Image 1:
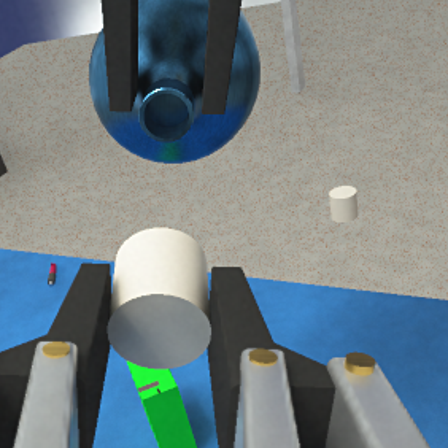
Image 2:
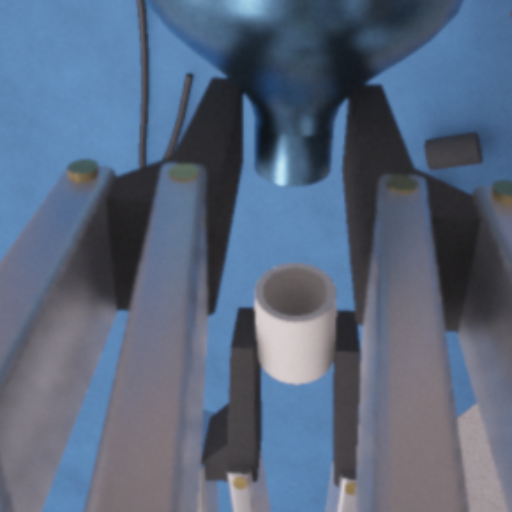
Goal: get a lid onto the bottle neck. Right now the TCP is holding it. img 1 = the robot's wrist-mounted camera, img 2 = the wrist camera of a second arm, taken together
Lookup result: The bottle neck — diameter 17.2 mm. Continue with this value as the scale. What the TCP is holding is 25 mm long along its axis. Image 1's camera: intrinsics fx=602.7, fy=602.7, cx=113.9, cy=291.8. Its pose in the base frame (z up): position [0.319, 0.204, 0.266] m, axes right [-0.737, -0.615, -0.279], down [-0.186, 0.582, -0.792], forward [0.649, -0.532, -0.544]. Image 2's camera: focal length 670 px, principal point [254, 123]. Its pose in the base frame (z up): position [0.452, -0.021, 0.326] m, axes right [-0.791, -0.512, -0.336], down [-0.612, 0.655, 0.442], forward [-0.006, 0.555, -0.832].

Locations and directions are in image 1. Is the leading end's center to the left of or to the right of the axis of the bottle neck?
Right
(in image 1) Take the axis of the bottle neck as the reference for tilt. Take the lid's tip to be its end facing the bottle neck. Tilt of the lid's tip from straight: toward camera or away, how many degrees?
Toward, 6°
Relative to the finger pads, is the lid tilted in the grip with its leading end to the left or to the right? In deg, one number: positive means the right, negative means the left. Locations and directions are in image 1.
0
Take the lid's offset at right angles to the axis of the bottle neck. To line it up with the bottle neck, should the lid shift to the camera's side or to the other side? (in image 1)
the camera's side
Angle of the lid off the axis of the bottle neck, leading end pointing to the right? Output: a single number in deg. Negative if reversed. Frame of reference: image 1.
-4
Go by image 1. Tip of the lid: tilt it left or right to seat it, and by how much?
Right by 4°
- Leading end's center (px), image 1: [160, 265]
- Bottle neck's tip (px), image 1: [166, 116]
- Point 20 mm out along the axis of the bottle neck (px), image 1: [161, 138]
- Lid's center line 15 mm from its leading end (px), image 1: [159, 303]
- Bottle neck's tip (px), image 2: [292, 167]
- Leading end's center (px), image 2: [295, 290]
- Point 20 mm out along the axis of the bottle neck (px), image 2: [288, 242]
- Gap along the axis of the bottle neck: 52 mm
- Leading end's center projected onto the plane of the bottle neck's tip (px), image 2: [304, 125]
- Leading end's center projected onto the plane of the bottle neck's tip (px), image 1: [171, 184]
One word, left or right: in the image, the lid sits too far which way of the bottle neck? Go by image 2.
right
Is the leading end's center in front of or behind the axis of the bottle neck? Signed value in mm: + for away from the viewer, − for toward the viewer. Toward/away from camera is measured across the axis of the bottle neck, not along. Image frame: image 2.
22
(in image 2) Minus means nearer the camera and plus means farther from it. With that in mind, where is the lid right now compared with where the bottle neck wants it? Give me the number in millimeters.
+22 mm
